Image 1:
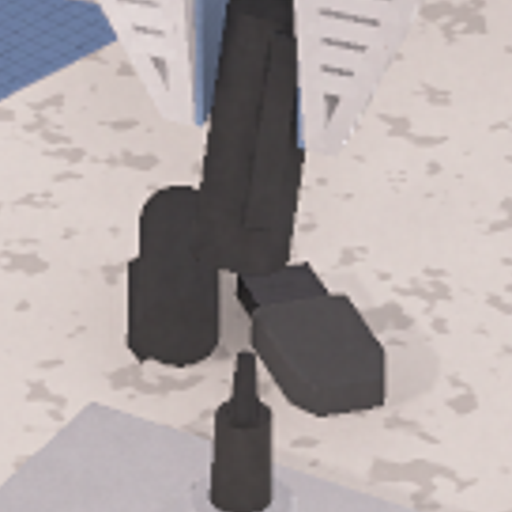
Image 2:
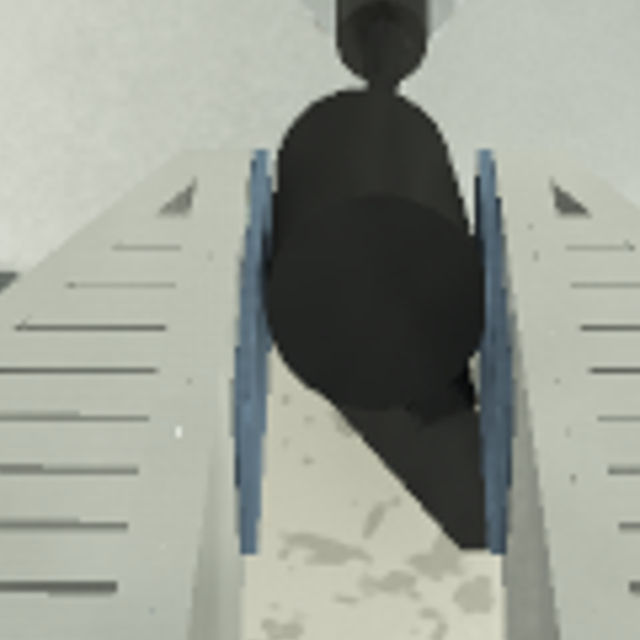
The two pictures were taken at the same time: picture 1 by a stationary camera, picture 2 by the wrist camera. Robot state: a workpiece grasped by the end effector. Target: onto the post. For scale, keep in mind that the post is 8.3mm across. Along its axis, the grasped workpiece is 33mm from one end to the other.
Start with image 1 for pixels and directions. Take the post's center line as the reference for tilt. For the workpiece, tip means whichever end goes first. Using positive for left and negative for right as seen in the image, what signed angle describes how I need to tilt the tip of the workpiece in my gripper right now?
-6°
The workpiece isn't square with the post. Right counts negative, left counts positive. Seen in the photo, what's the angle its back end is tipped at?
-6°
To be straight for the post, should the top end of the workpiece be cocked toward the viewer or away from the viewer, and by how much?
Toward the viewer, 13°
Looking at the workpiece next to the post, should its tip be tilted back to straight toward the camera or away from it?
Its tip should be tilted back away from the camera.
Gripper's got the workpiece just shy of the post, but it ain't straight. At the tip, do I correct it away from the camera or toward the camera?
Away
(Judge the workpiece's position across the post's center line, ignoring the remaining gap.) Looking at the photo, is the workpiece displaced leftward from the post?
Yes
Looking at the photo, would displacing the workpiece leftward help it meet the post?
No
